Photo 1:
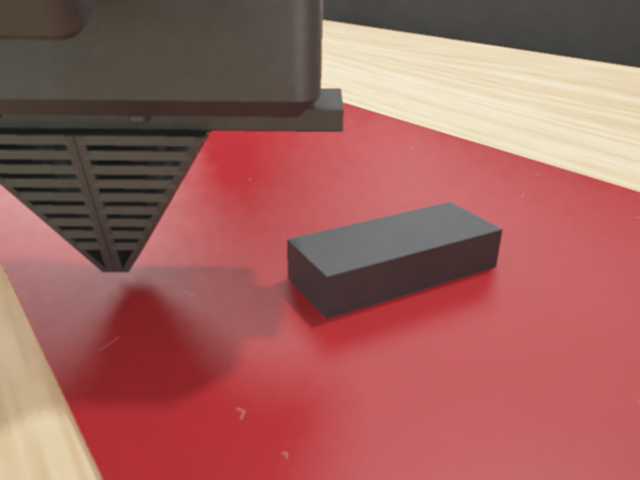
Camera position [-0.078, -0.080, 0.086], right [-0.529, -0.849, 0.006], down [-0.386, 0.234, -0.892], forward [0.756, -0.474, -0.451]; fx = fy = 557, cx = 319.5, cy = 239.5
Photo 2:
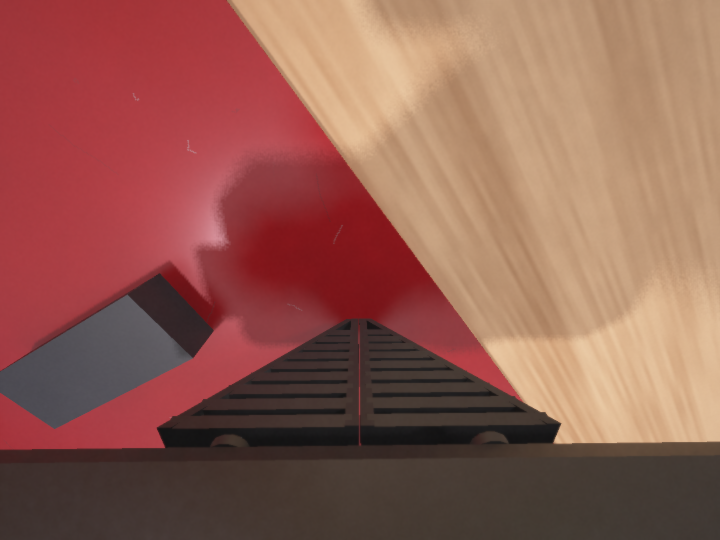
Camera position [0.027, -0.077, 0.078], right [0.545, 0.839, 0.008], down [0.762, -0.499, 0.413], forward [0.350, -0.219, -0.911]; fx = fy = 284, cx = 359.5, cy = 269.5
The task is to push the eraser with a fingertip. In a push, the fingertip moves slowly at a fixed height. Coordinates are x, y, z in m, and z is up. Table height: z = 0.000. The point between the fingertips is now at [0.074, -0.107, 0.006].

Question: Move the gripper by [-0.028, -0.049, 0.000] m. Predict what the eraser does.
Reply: It slides along with almost no turn.

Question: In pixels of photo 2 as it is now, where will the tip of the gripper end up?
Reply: [179, 348]

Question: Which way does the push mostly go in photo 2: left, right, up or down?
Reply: left

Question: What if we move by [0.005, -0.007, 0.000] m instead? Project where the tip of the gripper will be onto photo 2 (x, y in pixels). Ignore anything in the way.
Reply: [349, 359]

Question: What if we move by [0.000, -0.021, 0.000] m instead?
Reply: [306, 366]

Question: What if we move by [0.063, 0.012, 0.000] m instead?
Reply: [476, 436]
